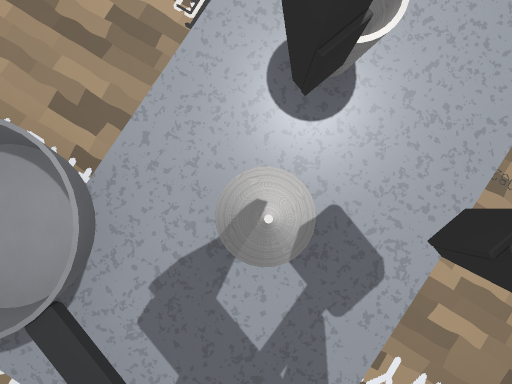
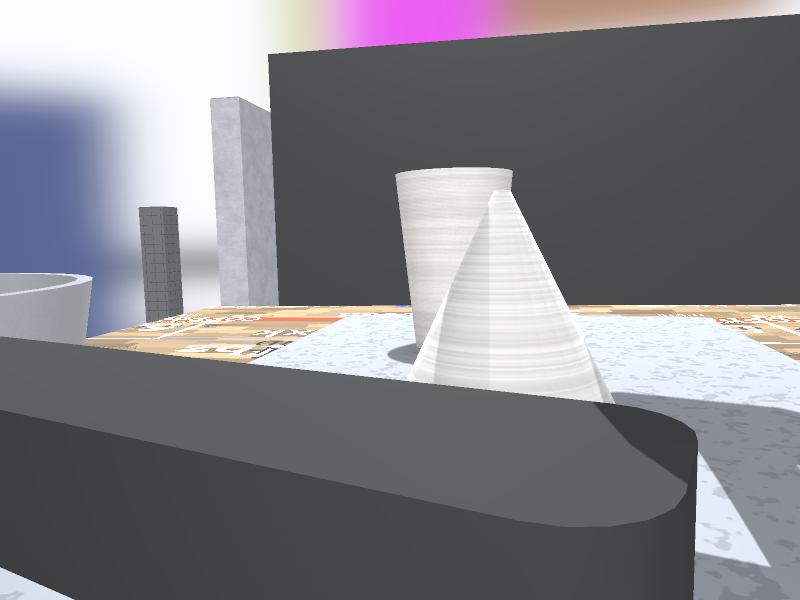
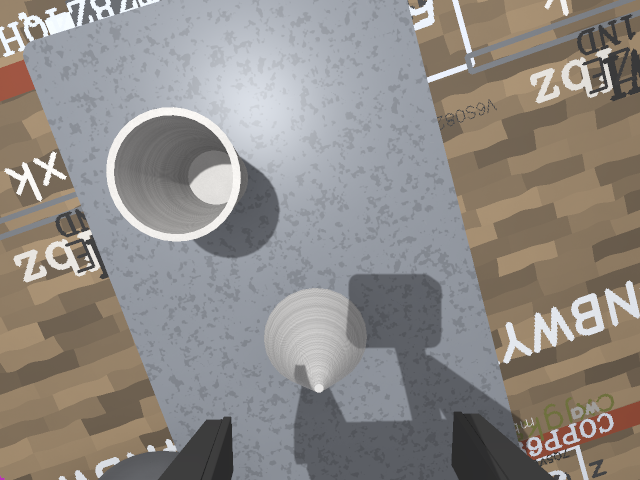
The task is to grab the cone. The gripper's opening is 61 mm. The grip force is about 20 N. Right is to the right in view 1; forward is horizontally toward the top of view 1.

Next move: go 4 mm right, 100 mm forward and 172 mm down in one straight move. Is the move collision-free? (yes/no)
no
